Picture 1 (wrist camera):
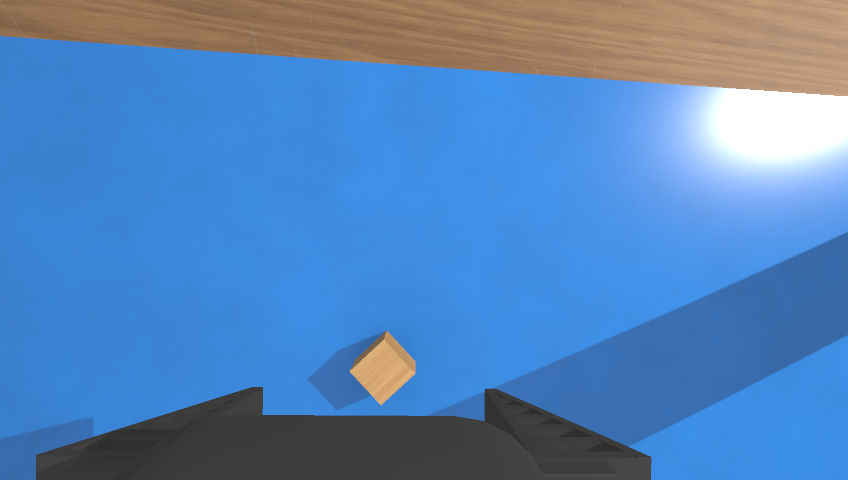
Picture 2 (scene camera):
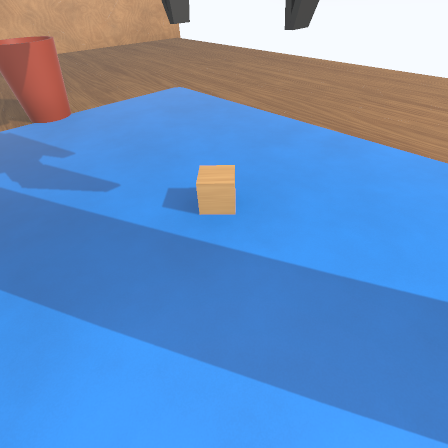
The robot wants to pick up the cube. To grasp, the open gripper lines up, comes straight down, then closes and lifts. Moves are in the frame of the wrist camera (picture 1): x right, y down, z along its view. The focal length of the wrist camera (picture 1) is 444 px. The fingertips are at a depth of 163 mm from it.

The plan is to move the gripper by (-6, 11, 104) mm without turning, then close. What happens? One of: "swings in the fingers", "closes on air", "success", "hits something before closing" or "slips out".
success

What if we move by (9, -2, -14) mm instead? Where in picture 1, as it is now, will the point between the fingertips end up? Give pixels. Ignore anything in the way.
(395, 414)

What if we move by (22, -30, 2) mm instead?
(434, 320)
